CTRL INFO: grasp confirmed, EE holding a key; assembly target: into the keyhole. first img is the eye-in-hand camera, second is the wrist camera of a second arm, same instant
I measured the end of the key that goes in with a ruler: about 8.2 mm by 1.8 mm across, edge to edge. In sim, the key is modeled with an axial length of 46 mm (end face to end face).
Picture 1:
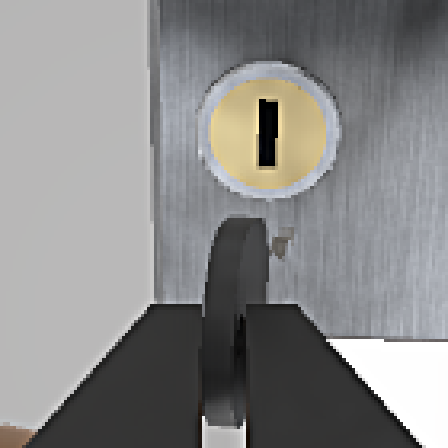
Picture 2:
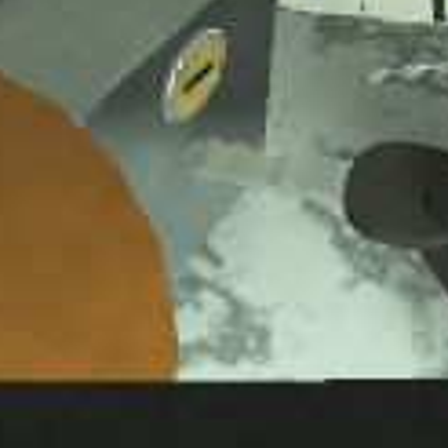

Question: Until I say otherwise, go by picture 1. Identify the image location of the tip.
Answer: (289, 252)
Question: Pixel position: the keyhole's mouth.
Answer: (268, 134)
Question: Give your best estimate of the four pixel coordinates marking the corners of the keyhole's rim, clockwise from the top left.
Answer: (259, 99), (278, 100), (276, 168), (257, 167)
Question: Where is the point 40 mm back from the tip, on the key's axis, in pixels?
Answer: (229, 329)
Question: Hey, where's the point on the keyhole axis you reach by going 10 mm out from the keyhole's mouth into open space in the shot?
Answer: (264, 165)
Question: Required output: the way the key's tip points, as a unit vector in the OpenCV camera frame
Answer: [0.19, -0.22, 0.96]
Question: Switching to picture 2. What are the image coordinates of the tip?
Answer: (189, 151)
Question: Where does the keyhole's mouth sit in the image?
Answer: (198, 77)
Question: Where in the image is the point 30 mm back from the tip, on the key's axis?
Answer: (368, 185)
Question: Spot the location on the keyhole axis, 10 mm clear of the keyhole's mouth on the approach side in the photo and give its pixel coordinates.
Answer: (246, 101)
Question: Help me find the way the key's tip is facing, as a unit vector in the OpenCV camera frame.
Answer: [-0.95, -0.14, 0.27]
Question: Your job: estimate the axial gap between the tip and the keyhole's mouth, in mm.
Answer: 7.1 mm
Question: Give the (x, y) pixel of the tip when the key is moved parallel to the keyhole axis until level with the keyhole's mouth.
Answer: (155, 133)
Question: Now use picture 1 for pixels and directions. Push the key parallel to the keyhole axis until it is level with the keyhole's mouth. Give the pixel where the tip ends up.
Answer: (291, 228)
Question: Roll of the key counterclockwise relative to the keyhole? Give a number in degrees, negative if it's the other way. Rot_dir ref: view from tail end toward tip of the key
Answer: 0
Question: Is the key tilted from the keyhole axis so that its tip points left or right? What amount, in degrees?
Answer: Right, 8°
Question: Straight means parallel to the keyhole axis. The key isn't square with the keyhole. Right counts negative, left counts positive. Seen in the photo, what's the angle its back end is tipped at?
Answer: 8°
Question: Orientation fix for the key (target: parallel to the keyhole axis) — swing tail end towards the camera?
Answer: No
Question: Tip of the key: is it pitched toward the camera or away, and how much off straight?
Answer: Away, 14°
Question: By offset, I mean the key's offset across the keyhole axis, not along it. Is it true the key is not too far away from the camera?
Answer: No
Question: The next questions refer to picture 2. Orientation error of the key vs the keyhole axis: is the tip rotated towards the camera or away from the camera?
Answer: Towards
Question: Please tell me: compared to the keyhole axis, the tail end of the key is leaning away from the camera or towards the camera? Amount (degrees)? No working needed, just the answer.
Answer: Away, 4°
